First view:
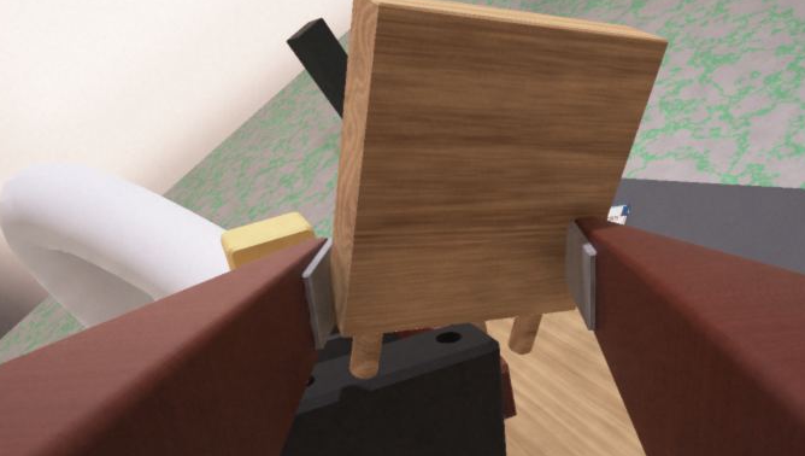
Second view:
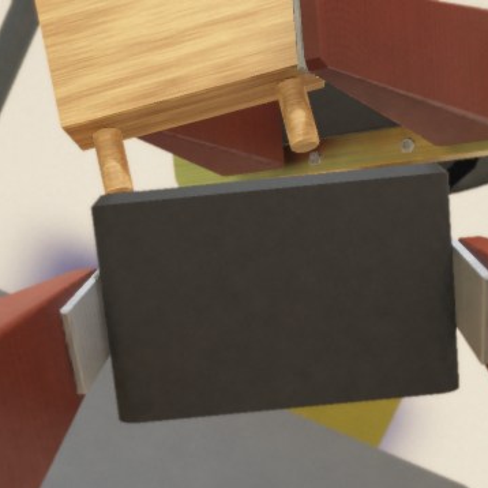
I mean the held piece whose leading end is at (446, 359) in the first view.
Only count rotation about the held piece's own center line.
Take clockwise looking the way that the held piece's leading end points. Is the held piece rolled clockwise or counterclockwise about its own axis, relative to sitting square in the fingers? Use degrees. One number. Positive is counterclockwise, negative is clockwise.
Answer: 24
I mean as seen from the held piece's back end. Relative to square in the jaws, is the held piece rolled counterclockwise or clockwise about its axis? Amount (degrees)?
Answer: 24° counterclockwise
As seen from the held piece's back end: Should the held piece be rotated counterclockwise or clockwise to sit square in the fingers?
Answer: Clockwise
